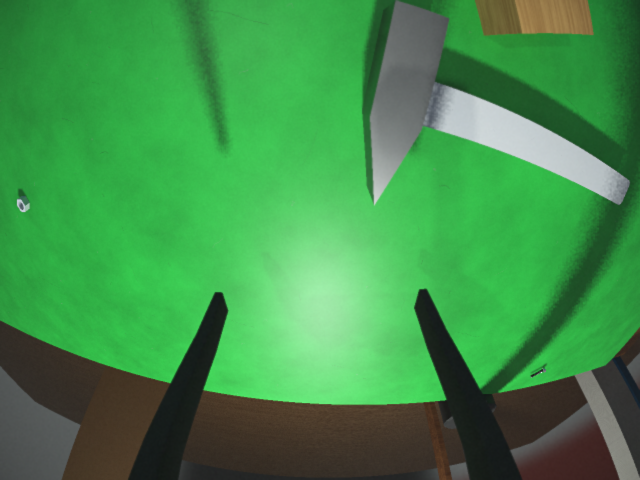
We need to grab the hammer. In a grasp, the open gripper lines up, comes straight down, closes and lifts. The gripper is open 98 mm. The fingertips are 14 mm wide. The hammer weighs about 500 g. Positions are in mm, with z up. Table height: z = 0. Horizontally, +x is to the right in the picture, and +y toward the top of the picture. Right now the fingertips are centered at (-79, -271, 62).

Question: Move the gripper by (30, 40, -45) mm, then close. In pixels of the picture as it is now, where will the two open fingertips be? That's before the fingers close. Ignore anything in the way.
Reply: (285, 192) and (454, 192)

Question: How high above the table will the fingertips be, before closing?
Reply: 16 mm

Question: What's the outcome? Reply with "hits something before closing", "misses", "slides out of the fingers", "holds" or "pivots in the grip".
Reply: pivots in the grip

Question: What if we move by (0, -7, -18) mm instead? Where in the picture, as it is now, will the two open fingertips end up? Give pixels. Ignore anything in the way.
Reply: (235, 288) and (406, 285)

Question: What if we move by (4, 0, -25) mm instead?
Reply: (241, 271) and (411, 268)

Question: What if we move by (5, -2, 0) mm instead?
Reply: (235, 305) and (424, 301)

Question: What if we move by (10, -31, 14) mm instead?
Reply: (249, 359) and (425, 353)

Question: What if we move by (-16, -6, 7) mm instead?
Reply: (197, 318) and (387, 318)

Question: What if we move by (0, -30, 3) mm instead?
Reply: (235, 341) and (406, 338)

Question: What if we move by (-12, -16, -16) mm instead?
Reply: (218, 301) and (384, 299)
